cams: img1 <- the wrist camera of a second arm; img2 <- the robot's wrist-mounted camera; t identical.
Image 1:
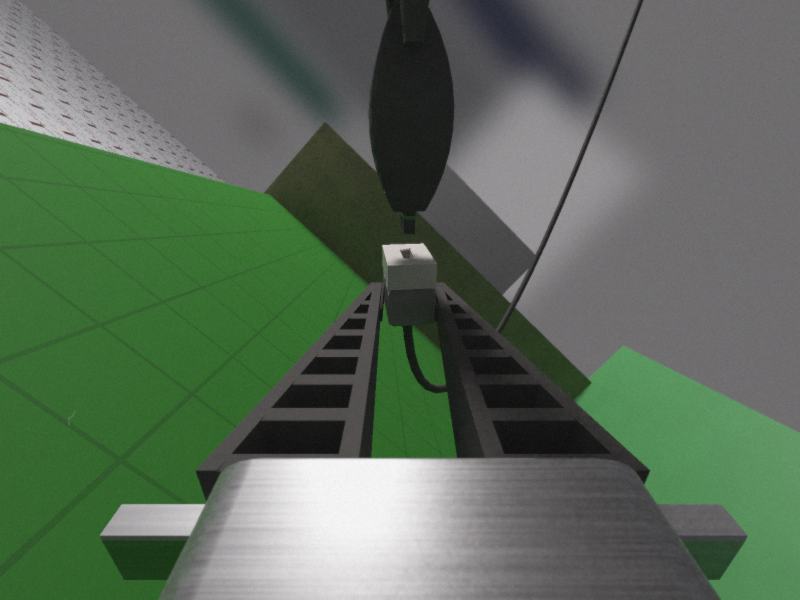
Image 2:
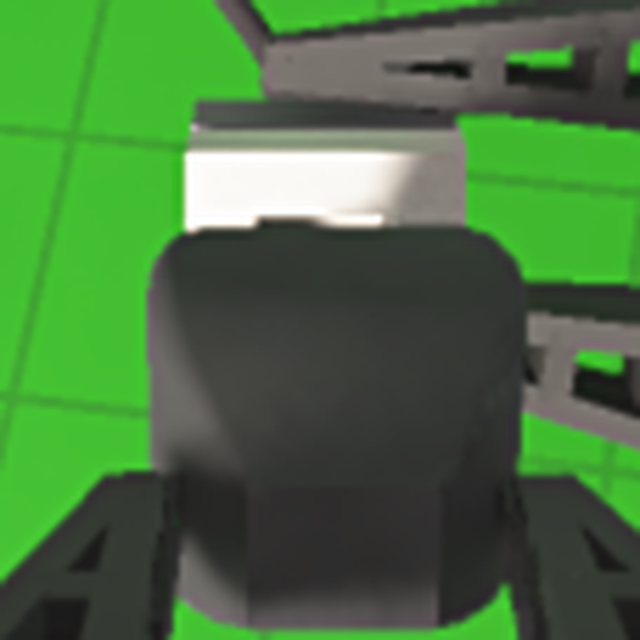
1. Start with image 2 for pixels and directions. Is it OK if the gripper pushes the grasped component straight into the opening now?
Yes. It's lined up and straight, so guide it straight in.
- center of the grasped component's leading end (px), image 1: (407, 230)
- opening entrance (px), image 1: (407, 253)
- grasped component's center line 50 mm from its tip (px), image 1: (407, 71)
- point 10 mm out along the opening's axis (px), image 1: (407, 226)
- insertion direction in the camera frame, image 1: [0.01, 0.92, 0.39]
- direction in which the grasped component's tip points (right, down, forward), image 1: [0.01, 0.92, 0.39]
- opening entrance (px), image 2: (326, 236)
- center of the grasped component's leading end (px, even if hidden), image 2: (327, 264)
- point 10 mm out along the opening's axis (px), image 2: (327, 267)
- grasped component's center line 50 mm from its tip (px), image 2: (338, 474)
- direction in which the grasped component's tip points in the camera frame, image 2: [0.01, -0.43, 0.90]
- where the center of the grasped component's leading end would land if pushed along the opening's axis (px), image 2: (325, 237)
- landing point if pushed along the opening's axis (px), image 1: (407, 253)

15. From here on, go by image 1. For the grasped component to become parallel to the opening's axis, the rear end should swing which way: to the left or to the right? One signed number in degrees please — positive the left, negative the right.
0.0
